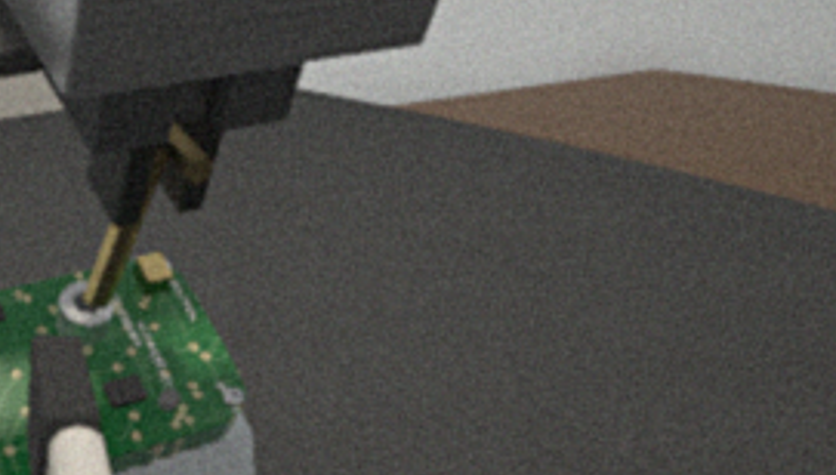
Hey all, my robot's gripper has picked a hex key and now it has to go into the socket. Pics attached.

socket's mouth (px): [87, 302]
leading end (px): [96, 301]
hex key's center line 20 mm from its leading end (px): [123, 231]
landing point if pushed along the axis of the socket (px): [92, 315]
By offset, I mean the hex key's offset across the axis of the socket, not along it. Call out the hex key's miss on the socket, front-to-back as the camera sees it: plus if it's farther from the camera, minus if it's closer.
-3 mm
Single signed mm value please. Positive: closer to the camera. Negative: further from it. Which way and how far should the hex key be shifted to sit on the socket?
-3
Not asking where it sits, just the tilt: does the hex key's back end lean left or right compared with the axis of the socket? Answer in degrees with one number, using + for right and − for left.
+6.3
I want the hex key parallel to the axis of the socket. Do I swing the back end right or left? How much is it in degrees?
left, 6.3°
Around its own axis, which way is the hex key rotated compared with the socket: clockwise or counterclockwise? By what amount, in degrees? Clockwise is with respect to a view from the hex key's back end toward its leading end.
Hard to tell from this view: probably between 18.0° clockwise and 15.0° counterclockwise. I'd look again from closer, or from another side.
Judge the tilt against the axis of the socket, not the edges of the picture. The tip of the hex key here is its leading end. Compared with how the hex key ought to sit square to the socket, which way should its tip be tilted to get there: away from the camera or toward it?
Away from the camera
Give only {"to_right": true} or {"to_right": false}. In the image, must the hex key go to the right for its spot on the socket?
{"to_right": false}
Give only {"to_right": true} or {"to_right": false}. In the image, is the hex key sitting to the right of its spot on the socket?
{"to_right": true}
